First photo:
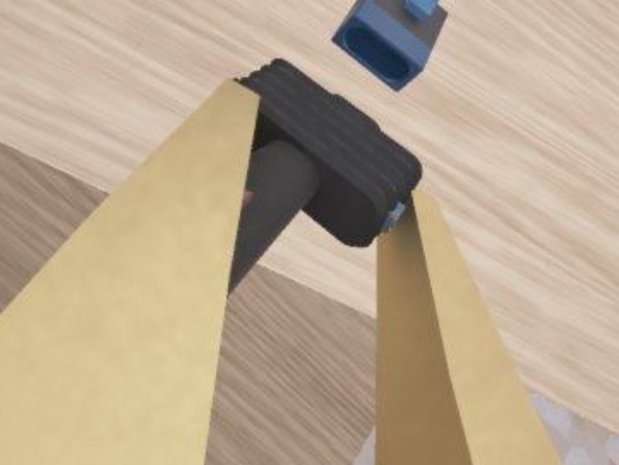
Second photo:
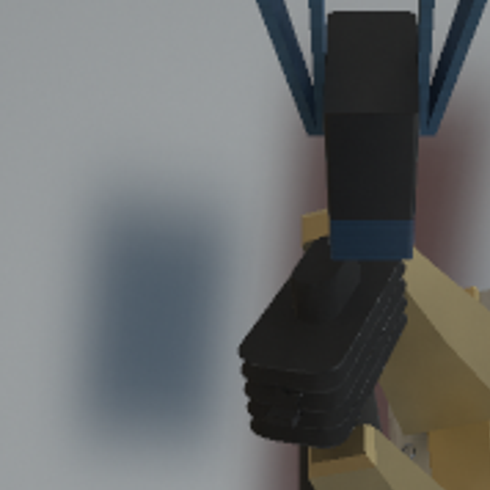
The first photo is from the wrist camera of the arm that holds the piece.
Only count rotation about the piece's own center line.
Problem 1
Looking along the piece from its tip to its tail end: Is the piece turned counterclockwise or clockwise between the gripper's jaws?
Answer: clockwise
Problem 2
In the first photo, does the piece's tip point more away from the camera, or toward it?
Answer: away
